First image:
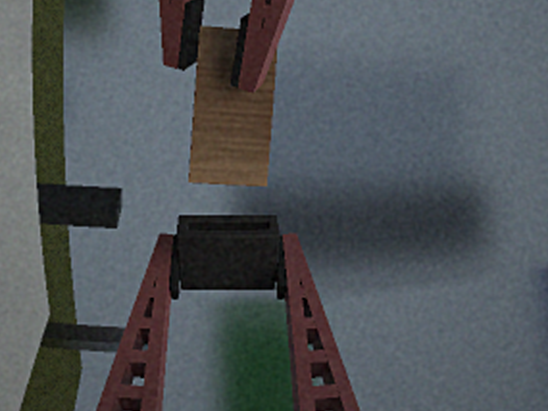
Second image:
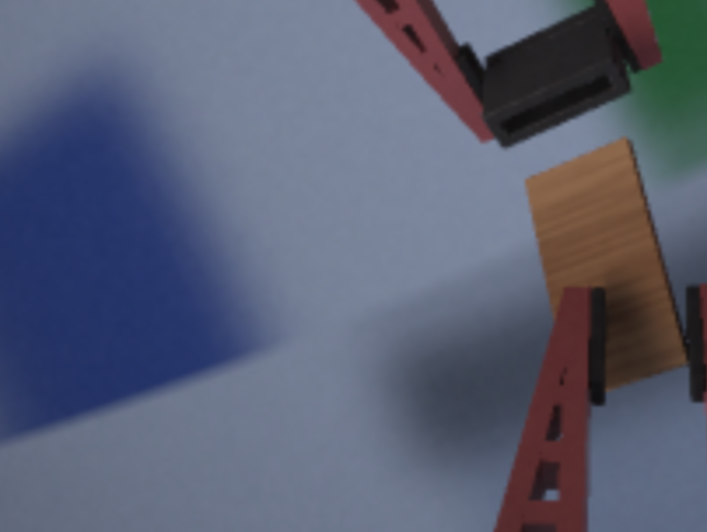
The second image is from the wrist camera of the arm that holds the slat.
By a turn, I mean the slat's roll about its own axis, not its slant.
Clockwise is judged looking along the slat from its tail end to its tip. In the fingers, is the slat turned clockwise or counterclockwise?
counterclockwise
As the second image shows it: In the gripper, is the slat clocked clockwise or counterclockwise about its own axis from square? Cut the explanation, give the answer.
counterclockwise
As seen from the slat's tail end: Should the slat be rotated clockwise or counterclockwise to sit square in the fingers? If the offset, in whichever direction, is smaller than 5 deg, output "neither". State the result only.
clockwise
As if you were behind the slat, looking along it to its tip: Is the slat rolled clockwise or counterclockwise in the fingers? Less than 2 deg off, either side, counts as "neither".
counterclockwise
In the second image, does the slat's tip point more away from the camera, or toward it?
away
